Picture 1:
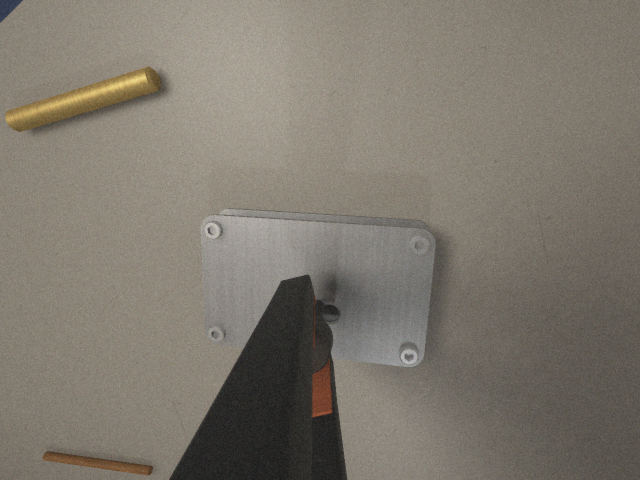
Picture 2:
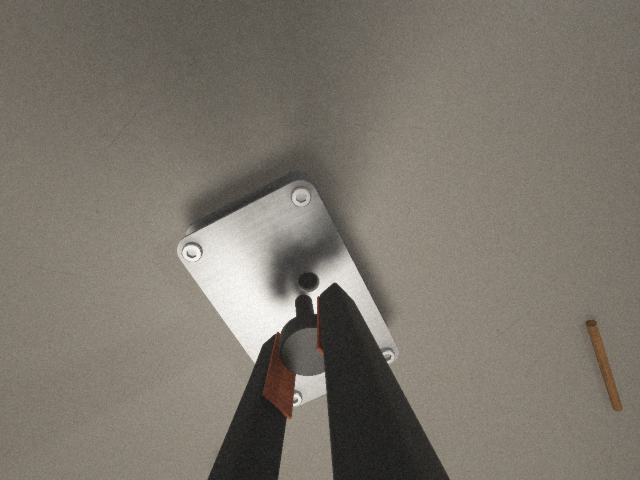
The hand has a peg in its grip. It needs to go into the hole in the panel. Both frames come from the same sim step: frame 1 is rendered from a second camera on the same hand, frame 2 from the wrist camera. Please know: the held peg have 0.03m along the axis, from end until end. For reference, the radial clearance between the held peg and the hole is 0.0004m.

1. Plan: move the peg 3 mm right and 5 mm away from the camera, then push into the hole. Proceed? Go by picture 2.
Not yet. That move goes the wrong way. Shift the peg 3 mm right and 5 mm towards the camera. Then guide it straight in.
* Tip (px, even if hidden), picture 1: [317, 306]
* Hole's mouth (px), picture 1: [329, 314]
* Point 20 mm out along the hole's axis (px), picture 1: [320, 339]
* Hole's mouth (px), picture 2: [308, 282]
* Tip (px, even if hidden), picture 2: [303, 301]
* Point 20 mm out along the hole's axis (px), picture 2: [312, 311]
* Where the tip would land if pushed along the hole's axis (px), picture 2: [302, 295]
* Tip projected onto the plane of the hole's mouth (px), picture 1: [319, 302]
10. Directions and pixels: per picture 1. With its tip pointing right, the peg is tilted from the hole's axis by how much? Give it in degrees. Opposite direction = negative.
-1
